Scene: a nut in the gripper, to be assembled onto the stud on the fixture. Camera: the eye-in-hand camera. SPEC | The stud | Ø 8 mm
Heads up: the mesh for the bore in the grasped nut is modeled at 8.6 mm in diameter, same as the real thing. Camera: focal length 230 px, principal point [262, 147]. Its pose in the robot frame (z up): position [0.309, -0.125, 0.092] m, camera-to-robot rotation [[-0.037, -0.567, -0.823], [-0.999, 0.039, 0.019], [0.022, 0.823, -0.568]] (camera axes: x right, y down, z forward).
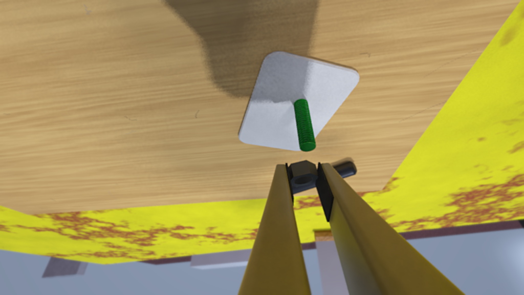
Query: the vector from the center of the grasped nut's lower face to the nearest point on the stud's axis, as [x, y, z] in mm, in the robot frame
[6.3, -3.9, 0.0]

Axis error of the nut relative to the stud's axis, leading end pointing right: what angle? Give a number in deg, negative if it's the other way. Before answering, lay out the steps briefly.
Leading end at [299, 167]
10 mm back along its center line: [304, 187]
If it were straight, that would be at [302, 186]
The difference has a component of 2.4 px right
At about 2.25 px/mm, that's 2.4 / 2.25 = 1.1 mm
Its rear end leans asin(1.1 / 10) = 6° that way, so its leading end points left
=> -6

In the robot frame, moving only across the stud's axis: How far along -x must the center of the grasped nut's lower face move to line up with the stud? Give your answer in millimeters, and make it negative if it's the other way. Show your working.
Move right ≈ 5.0 mm, along [0.19, -0.98, 0.00]
Move to the far side ≈ -5.4 mm, along [-0.98, -0.19, 0.00]
x: 5.0 × 0.19 + -5.4 × -0.98 = 6.2 mm
=> -6.2

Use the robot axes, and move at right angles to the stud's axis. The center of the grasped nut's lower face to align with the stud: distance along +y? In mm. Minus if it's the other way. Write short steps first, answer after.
Move right ≈ 5.0 mm, along [0.19, -0.98, 0.00]
Move to the far side ≈ -5.4 mm, along [-0.98, -0.19, 0.00]
y: 5.0 × -0.98 + -5.4 × -0.19 = -3.9 mm
=> -3.9

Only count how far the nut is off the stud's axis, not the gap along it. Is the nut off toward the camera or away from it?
away

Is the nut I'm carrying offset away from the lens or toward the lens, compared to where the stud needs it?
It's offset away from the lens.

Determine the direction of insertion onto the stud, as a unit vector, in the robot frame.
[0.00, 0.00, -1.00]

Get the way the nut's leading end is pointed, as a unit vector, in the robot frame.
[0.05, 0.12, -0.99]

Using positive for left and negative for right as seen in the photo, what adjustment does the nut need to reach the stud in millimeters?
-5.0 mm

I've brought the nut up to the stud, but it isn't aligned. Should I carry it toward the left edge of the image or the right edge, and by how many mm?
The right edge, 5.0 mm

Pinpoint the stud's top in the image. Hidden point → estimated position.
[307, 147]

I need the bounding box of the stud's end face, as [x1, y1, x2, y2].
[299, 142, 316, 152]

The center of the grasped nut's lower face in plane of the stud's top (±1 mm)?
No

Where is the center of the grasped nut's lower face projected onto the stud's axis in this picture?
[309, 160]

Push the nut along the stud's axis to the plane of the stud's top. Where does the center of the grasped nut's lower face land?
[298, 155]
